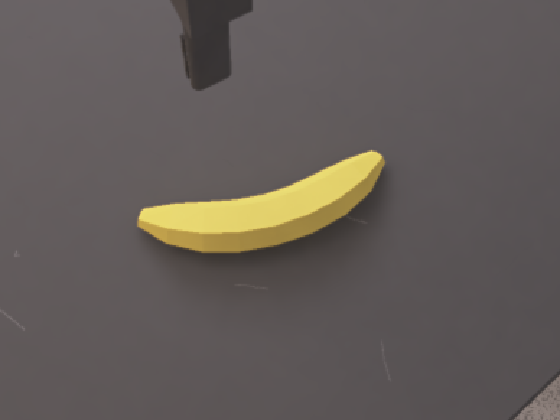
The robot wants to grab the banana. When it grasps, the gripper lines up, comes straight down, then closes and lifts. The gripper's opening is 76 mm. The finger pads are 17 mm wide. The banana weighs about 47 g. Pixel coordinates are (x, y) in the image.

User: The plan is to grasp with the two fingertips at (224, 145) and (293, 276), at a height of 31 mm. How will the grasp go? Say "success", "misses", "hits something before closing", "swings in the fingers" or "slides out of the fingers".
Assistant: misses
